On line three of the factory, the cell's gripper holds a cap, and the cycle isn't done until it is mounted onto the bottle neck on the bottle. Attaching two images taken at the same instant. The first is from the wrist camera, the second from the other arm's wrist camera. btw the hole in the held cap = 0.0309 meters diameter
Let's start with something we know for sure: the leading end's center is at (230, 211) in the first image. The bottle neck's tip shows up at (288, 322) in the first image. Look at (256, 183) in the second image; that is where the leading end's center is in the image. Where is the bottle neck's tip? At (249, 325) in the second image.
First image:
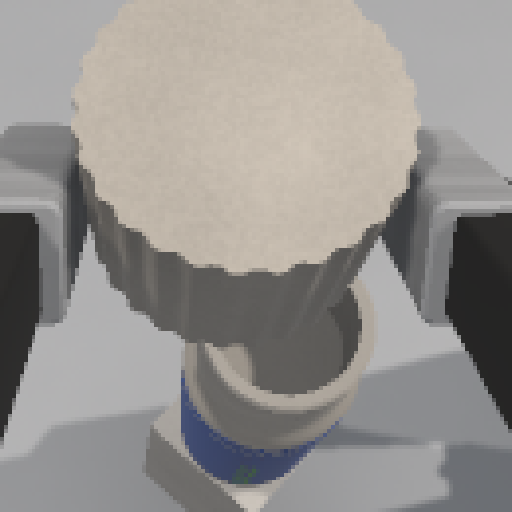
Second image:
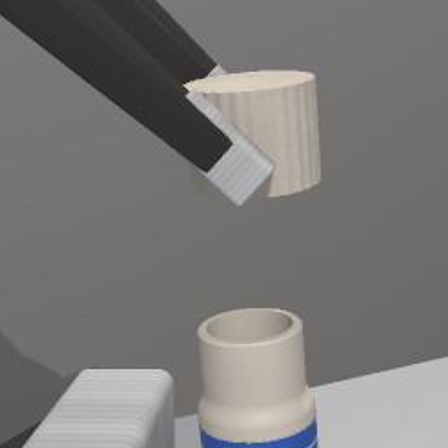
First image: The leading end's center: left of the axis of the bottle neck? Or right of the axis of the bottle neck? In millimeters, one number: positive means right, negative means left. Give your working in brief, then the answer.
Leading end at (230, 211), bottle neck at (288, 322)
Gap along the axis ≈ 38.4 mm
Pushed straight on, it lands at (217, 301)
Its miss has a component of 74.3 px left
Scale that way ≈ 5.93 px/mm
Offset = 74.3 / 5.93 = 12.5 mm
So: -12.5
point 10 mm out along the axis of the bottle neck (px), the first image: (296, 305)
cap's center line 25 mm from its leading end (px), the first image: (245, 120)
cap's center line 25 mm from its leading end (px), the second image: (249, 92)
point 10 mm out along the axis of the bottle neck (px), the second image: (246, 292)
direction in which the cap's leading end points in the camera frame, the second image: [0.08, 0.91, 0.41]
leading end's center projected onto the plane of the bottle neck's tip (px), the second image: (266, 310)
